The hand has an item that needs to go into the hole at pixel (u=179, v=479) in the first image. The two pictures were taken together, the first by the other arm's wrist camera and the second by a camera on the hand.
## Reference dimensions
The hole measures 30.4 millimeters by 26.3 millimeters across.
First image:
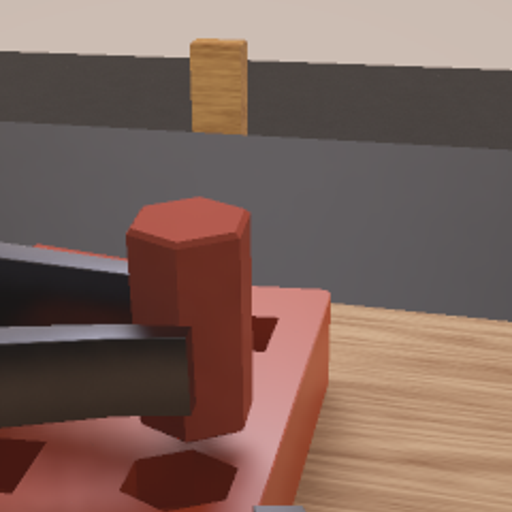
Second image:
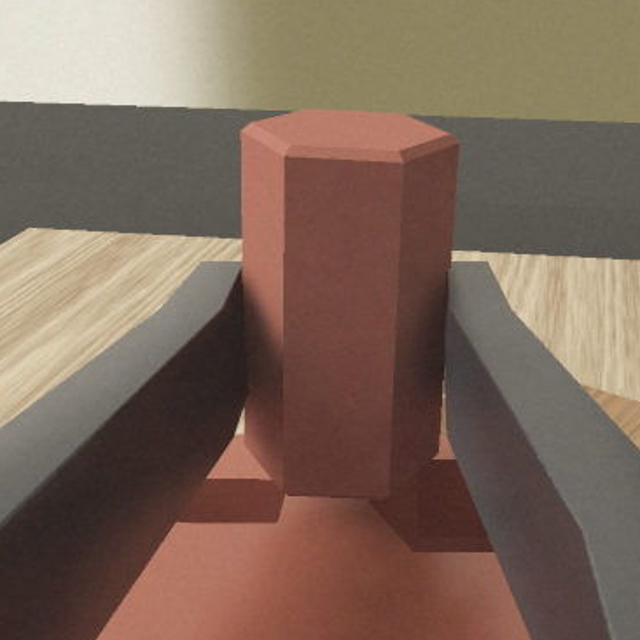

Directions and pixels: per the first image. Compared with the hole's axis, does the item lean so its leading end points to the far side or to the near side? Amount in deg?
far side, 3°
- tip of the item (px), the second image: (341, 456)
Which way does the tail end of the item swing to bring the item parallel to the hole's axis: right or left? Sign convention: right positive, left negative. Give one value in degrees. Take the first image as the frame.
0
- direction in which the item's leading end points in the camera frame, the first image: [0.04, 0.80, 0.59]
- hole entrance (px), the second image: (463, 502)
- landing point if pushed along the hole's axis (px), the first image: (198, 442)
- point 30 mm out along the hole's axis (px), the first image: (173, 366)
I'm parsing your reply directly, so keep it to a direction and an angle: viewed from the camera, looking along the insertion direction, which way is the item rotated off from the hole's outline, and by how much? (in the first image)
counterclockwise 2°
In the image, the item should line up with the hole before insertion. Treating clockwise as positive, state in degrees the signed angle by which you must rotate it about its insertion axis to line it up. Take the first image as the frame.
+2°
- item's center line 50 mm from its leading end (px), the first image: (188, 224)
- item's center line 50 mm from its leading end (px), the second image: (350, 138)
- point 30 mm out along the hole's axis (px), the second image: (467, 326)
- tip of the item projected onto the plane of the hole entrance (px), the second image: (343, 499)
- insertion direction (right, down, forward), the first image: [0.04, 0.83, 0.55]
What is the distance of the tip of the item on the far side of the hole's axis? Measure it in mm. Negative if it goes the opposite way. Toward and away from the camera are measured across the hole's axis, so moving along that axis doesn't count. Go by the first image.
+18.4
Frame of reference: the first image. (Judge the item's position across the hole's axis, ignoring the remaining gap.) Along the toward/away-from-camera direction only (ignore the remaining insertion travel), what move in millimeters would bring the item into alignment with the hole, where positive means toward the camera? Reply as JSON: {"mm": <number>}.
{"mm": 18.4}
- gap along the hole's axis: 7.8 mm
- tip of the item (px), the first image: (197, 415)
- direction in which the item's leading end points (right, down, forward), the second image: [-0.06, 0.93, 0.36]
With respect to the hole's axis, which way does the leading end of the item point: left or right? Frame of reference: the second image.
left
